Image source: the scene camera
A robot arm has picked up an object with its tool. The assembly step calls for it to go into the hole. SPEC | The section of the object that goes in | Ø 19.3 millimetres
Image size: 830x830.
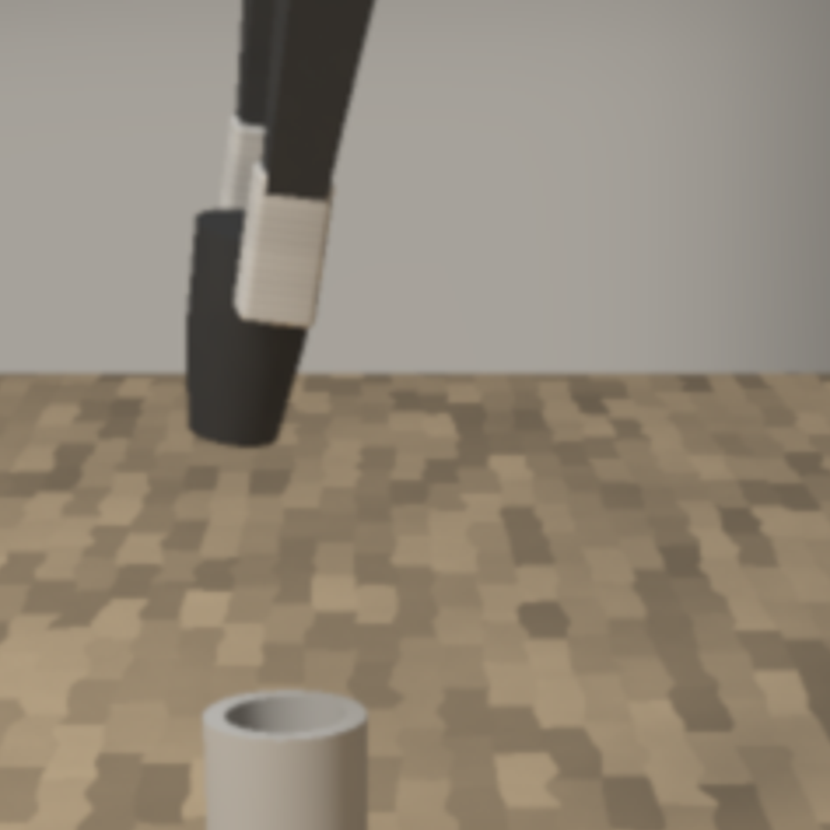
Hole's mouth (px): x=285, y=714
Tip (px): x=232, y=431
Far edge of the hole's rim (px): x=284, y=696
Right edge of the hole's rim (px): x=346, y=713
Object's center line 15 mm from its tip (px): x=244, y=342
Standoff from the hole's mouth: 43.0 mm
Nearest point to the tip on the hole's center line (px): x=279, y=452
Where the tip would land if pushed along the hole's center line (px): x=239, y=686
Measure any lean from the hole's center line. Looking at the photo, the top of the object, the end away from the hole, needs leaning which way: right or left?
left
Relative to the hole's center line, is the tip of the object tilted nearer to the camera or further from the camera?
Further
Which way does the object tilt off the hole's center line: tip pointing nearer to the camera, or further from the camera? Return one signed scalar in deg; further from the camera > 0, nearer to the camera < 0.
7
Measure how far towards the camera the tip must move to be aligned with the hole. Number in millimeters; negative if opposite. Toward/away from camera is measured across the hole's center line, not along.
16.1
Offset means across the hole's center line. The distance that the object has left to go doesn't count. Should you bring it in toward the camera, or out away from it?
In toward the camera
